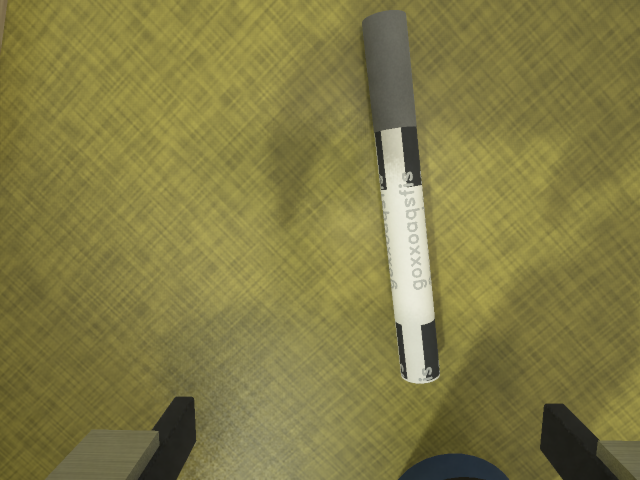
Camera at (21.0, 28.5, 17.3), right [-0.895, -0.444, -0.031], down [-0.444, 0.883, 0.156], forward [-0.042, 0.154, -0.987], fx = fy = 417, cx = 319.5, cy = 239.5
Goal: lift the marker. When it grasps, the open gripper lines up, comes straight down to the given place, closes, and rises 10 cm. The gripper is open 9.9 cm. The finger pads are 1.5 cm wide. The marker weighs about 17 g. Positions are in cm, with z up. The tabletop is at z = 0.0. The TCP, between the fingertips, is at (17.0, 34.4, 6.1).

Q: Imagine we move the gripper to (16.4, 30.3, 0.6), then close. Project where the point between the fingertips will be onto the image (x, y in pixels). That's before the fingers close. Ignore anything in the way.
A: (415, 264)

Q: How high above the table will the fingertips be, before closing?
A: 0.6 cm

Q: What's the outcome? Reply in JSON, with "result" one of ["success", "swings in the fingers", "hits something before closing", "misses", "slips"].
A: {"result": "success"}

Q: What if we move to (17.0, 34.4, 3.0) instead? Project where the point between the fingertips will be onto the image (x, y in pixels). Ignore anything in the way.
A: (359, 370)

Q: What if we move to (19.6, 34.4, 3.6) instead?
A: (292, 346)

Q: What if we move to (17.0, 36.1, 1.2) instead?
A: (338, 383)
